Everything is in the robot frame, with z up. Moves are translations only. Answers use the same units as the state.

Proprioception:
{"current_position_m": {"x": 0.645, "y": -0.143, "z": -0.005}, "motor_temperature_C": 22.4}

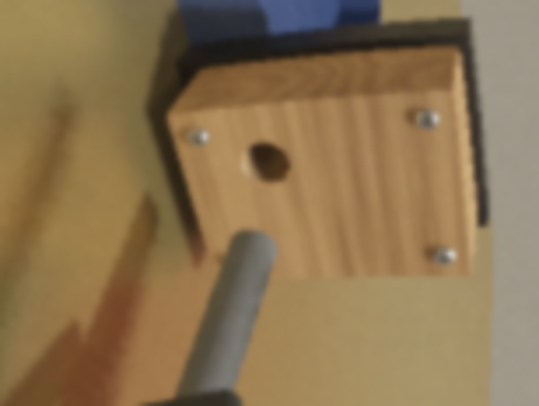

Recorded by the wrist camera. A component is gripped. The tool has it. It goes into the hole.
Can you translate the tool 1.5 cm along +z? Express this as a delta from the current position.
{"x": 0.000, "y": 0.000, "z": 0.015}
